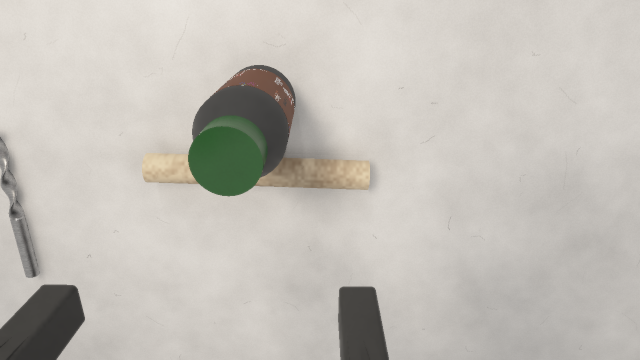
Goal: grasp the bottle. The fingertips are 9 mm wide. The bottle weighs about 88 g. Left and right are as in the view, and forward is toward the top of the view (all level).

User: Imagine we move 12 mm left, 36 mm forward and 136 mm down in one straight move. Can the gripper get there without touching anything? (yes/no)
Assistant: yes
